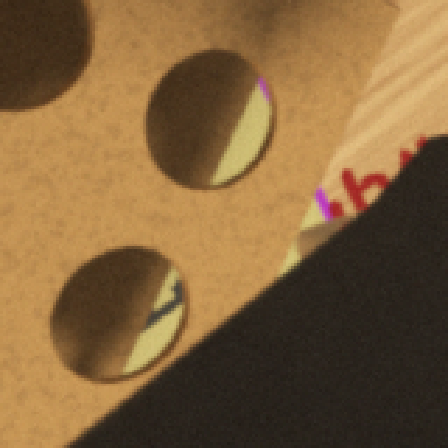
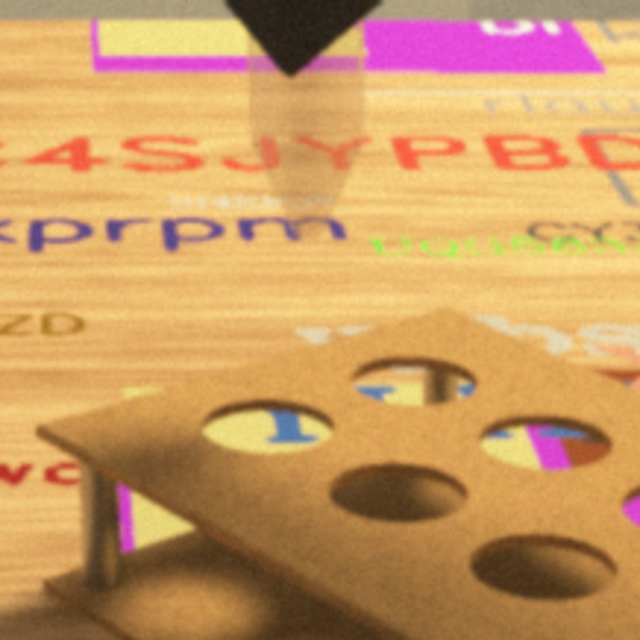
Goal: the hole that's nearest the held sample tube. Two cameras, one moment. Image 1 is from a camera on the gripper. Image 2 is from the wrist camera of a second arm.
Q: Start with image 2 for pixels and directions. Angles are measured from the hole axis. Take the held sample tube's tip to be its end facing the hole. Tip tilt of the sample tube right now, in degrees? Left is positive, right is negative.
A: -2°
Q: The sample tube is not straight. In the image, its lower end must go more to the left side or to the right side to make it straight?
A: left
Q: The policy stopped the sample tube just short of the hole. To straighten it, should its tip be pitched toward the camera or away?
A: Its tip should be pitched toward the camera.
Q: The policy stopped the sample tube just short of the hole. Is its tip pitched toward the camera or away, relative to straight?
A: Its tip is pitched away from the camera.
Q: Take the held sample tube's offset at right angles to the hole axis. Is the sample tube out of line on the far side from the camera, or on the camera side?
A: On the far side from the camera, 5.8 mm.
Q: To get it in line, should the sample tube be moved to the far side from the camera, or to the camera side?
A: To the camera side, 5.8 mm.
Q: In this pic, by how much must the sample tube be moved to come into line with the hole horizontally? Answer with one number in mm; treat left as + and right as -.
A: +4.8 mm
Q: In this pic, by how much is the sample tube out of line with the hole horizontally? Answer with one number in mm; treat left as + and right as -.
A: -4.8 mm
